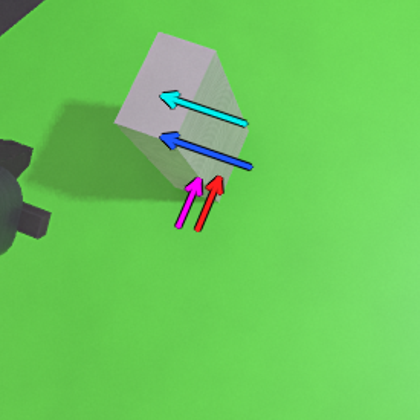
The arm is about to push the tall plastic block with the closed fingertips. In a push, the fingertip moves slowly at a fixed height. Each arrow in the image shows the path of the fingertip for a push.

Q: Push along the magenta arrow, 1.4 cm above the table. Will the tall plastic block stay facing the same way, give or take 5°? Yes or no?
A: Yes
